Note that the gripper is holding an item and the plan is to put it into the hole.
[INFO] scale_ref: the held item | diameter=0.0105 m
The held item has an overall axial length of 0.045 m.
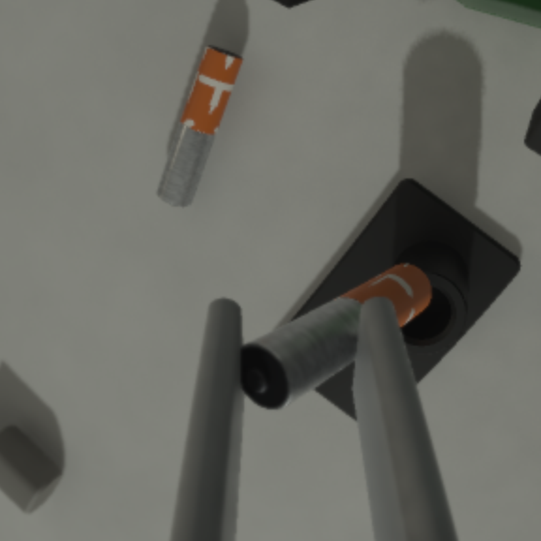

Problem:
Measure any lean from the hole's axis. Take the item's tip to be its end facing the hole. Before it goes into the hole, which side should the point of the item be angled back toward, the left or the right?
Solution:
It should be angled back toward the left.
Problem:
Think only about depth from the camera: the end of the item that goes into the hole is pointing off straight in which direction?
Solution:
Toward the camera
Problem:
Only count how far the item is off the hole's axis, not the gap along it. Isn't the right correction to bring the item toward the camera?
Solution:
No
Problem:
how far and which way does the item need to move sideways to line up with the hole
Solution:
4.0 mm right
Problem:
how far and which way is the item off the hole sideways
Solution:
4.0 mm left
